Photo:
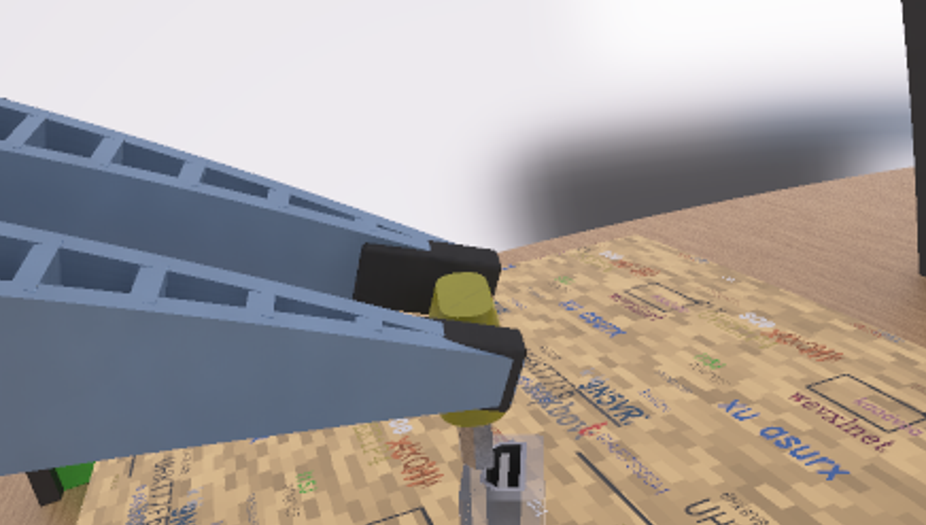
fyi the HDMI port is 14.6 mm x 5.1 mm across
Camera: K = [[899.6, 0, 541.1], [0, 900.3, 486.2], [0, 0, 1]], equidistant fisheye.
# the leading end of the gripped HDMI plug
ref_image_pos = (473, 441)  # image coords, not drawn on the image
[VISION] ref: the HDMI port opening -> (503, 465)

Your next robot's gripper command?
Swing the gripped HDMI plug's rear end 14° away from the camera, pivoting on its tip. Roll it 10° clockwise, as seen from its rear end. Shift the gripped HDMI plug 4.6 mm right and 0.9 mm toward the camera. Then guide it straight in.
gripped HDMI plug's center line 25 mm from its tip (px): (463, 300)
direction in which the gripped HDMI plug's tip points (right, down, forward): [0.01, 0.73, 0.68]
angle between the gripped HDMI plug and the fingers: 74°
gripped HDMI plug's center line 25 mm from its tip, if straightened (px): (468, 283)
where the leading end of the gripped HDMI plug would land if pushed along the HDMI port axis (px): (474, 463)
